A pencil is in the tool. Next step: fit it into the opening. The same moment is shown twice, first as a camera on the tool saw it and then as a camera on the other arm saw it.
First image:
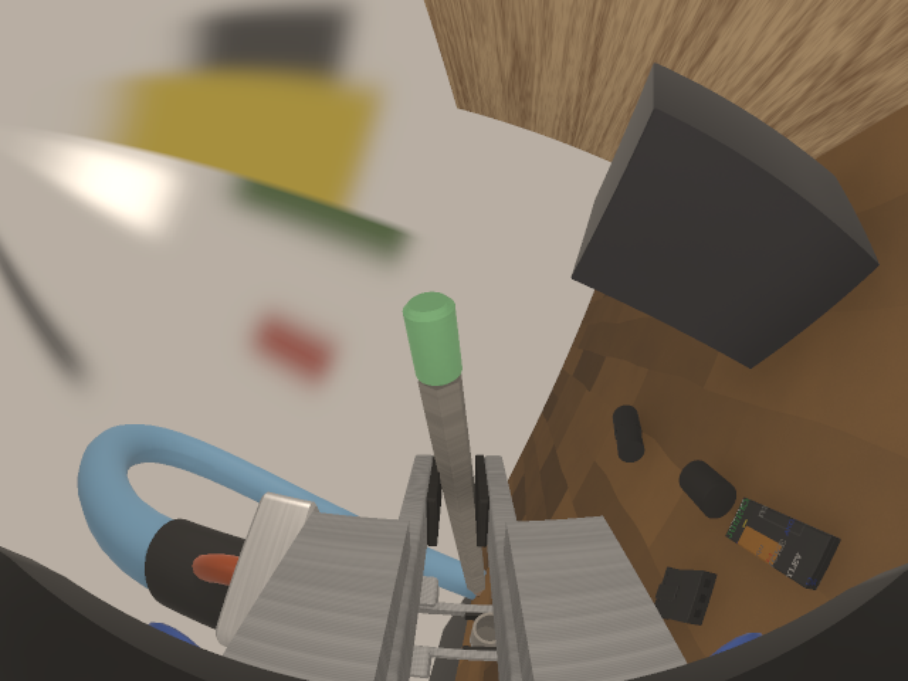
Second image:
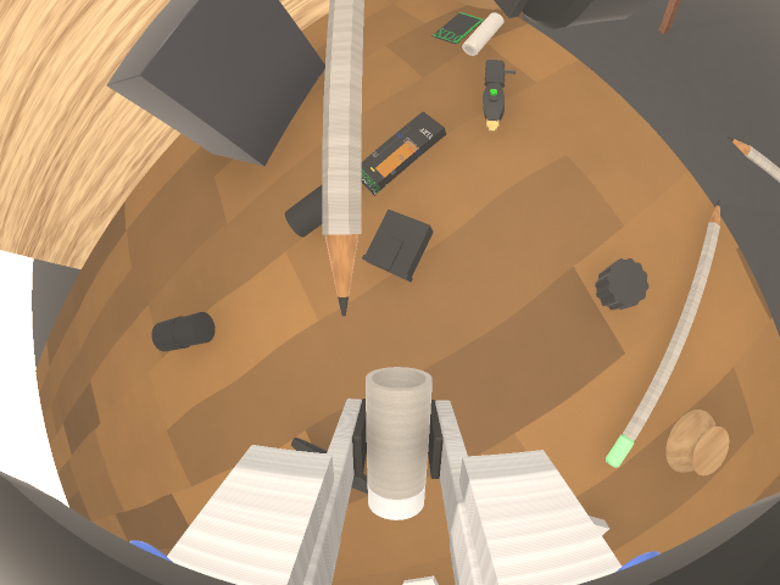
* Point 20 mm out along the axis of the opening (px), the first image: (494, 619)
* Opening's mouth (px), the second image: (398, 377)
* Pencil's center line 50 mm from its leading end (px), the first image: (470, 552)
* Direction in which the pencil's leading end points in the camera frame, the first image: [0.10, 0.81, 0.58]
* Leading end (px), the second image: (343, 315)
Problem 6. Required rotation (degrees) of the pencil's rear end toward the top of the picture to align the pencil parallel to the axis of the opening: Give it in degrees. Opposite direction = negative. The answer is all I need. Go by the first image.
-1
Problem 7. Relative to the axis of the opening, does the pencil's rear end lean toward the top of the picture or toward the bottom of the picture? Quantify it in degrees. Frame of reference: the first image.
Up, 1 degree
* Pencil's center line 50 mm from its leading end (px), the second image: (343, 70)
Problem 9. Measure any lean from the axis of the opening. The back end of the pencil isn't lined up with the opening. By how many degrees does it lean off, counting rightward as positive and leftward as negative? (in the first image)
-6°
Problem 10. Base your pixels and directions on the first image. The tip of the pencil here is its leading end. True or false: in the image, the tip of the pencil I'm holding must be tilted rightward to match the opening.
False
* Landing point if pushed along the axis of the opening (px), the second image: (345, 387)
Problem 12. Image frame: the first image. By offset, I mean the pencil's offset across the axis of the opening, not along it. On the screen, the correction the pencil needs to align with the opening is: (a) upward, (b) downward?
(b) downward
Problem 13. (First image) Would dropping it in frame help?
Yes
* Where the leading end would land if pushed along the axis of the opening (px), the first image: (476, 604)
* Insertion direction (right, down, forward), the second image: [-0.01, 0.99, 0.11]
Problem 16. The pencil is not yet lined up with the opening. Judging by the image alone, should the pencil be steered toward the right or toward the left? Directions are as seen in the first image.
Toward the right
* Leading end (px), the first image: (478, 595)
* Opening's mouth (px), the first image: (490, 628)
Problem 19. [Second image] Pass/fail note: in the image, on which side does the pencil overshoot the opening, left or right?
Left
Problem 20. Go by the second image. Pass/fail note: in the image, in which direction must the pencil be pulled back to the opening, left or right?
Right
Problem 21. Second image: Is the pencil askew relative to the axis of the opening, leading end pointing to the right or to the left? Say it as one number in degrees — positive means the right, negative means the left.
1
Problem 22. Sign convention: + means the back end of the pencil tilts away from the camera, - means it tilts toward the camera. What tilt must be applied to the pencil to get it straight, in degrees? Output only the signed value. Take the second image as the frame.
+6
